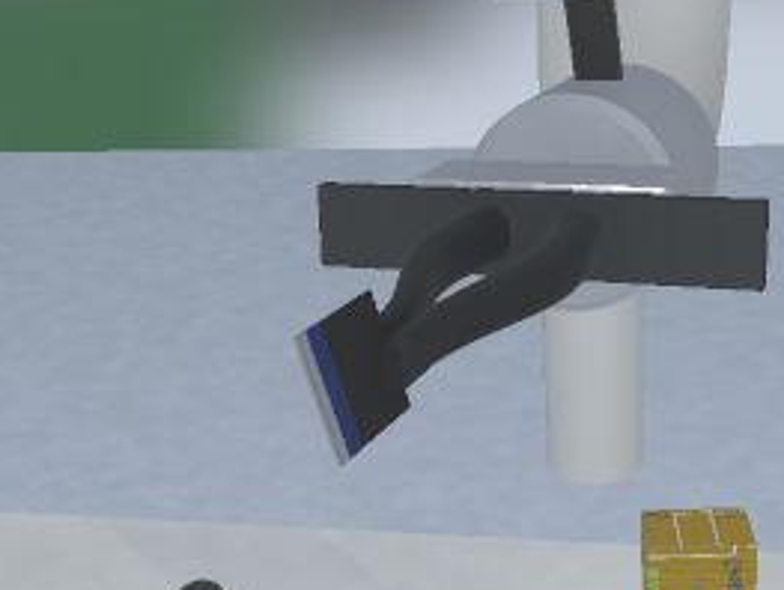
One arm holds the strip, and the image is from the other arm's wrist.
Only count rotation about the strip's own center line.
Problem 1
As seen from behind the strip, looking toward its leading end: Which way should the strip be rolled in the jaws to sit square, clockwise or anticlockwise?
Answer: anticlockwise
